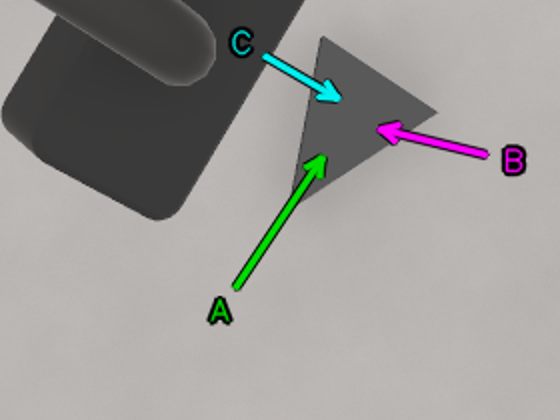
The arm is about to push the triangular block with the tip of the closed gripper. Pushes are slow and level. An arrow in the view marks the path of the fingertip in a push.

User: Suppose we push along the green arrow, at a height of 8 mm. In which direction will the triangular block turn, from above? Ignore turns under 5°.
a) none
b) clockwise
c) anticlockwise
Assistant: a
